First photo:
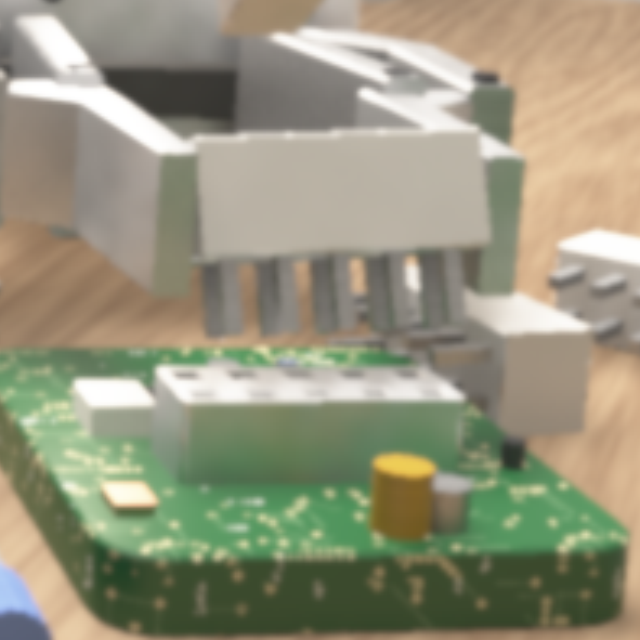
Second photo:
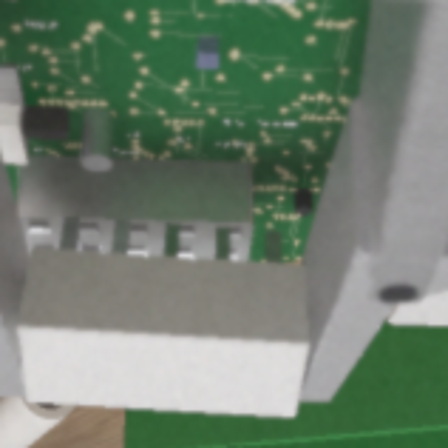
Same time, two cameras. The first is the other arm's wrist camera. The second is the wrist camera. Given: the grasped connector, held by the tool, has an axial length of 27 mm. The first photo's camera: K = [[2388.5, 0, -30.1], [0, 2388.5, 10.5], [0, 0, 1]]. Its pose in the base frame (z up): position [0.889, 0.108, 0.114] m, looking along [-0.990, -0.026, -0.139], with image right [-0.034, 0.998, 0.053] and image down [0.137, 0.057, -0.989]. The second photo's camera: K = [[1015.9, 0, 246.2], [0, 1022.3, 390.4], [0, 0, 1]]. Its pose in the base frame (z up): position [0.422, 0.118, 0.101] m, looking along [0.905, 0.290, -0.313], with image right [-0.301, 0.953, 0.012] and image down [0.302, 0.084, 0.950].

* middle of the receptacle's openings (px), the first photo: [308, 383]
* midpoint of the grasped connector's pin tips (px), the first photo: [335, 331]
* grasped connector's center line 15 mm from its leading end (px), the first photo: [325, 223]
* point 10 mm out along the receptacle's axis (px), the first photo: [314, 311]
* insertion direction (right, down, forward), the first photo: [-0.05, 0.99, 0.14]
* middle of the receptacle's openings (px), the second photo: [136, 240]
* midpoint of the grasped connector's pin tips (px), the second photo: [172, 247]
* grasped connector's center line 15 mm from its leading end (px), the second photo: [167, 316]
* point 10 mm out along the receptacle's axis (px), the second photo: [135, 294]
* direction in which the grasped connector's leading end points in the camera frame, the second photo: [0.01, -0.79, 0.62]
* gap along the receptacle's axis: 5 mm
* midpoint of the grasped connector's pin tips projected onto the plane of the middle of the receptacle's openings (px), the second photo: [173, 220]
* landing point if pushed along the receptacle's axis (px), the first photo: [332, 366]
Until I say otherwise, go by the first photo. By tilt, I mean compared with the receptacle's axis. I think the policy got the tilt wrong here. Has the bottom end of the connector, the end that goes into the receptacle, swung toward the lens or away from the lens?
toward
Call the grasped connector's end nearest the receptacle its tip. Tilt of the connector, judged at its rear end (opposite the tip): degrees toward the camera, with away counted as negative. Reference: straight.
-18°
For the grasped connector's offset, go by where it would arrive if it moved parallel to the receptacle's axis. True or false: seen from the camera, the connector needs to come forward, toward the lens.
True
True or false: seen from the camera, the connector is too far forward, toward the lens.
False
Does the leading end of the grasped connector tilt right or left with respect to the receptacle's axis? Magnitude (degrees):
9° right
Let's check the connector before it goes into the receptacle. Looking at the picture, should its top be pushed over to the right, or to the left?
Right
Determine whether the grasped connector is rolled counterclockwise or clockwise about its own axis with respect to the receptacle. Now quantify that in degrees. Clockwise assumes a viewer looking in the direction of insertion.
0°
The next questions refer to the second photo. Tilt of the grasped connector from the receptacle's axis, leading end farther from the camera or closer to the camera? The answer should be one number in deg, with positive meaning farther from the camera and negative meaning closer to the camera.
20
